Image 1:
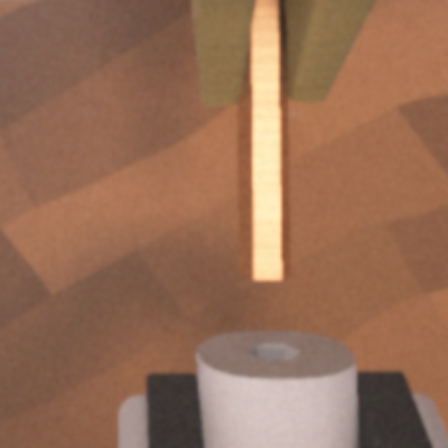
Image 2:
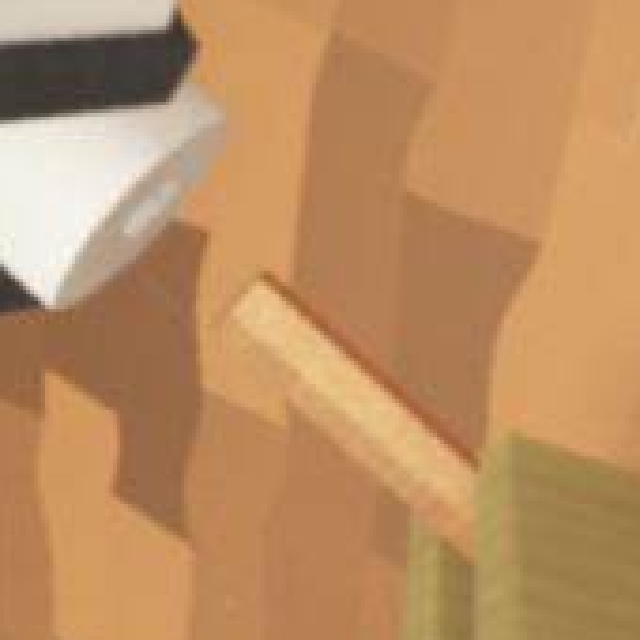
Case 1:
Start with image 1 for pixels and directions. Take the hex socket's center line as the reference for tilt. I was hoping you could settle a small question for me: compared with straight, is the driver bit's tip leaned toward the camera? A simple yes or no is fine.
Yes

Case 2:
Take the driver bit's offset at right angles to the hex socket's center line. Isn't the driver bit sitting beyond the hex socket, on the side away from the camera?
No

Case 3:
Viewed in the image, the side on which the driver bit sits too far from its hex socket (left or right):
Left
